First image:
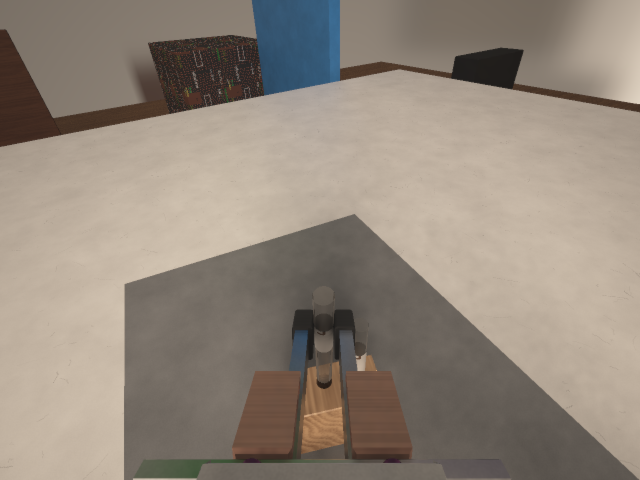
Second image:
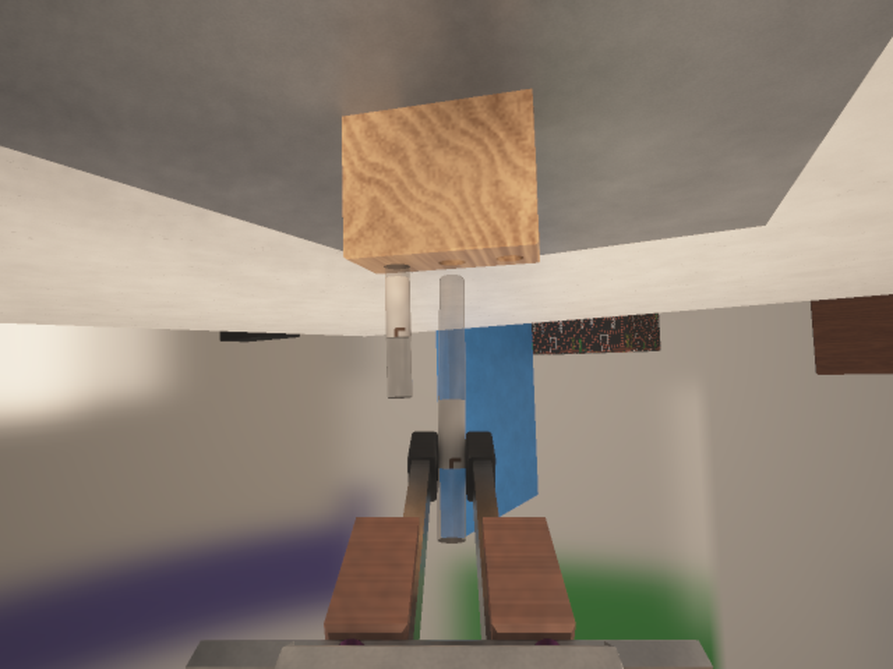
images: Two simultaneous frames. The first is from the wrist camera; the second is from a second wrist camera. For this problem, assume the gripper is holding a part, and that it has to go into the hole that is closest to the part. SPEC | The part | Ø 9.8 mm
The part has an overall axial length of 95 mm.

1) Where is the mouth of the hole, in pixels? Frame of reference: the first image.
x=324, y=381
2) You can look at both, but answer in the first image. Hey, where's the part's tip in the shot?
x=324, y=375
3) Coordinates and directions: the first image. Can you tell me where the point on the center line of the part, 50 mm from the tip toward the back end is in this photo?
x=323, y=341
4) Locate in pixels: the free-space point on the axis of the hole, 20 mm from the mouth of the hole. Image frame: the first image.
x=323, y=364
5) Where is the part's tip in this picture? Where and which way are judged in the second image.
x=452, y=278
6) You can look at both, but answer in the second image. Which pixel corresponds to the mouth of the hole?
x=452, y=262
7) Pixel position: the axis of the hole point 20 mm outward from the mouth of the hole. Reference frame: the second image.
x=453, y=313
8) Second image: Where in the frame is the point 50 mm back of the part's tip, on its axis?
x=451, y=407
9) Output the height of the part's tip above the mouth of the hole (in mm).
6 mm
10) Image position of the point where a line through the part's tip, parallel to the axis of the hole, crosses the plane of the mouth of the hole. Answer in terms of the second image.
x=451, y=262
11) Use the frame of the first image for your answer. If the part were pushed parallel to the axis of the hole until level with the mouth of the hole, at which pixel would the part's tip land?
x=324, y=381
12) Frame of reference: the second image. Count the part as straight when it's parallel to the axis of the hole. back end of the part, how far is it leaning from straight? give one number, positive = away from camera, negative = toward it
-10°
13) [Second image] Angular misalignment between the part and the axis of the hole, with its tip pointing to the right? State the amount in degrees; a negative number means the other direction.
+2
